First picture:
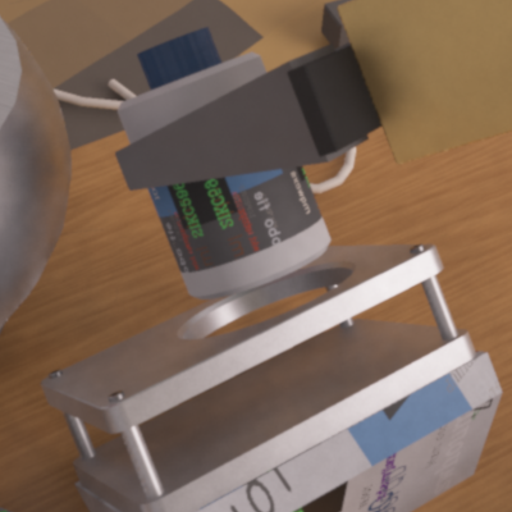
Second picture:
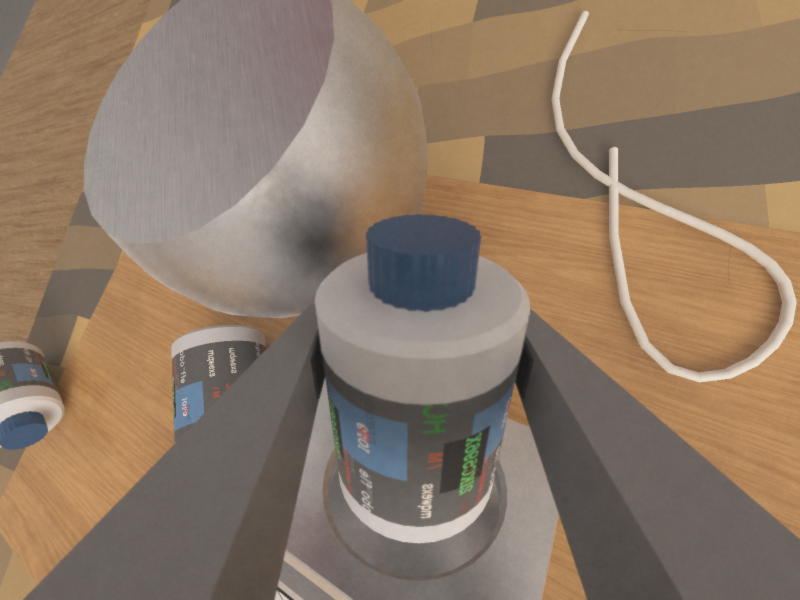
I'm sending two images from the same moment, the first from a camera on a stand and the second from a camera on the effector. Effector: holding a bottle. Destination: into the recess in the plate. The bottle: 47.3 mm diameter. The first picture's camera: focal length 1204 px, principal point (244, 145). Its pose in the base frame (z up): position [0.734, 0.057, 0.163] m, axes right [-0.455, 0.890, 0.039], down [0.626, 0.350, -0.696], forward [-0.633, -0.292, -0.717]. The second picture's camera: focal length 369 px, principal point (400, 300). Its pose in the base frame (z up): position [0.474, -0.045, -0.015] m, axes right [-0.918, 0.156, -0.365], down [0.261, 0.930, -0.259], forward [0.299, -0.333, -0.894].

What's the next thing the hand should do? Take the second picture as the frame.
It's lined up and straight, so guide it straight in.
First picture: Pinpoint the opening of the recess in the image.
(266, 299)
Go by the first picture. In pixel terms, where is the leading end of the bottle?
(262, 271)
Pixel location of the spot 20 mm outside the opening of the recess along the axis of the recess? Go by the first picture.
(243, 239)
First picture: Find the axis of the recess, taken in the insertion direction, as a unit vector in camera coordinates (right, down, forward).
[0.36, 0.93, 0.07]
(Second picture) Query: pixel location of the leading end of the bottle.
(415, 465)
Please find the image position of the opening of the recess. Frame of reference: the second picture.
(414, 475)
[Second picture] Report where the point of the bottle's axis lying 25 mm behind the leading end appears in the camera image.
(417, 409)
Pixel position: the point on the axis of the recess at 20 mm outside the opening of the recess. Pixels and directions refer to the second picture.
(415, 434)
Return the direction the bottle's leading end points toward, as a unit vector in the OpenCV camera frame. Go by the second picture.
[0.00, 0.86, 0.51]
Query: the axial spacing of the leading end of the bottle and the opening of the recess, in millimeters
8.8 mm
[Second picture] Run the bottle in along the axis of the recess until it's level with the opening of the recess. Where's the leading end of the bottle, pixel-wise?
(414, 482)
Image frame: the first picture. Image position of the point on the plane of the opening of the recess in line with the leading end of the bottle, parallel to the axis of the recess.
(272, 297)
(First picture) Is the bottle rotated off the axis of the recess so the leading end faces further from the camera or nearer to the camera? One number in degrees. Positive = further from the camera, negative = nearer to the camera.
0
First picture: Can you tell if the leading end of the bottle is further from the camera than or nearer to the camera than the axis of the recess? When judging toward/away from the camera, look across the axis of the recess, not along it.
nearer
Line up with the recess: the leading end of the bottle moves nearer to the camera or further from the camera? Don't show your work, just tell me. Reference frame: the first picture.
further
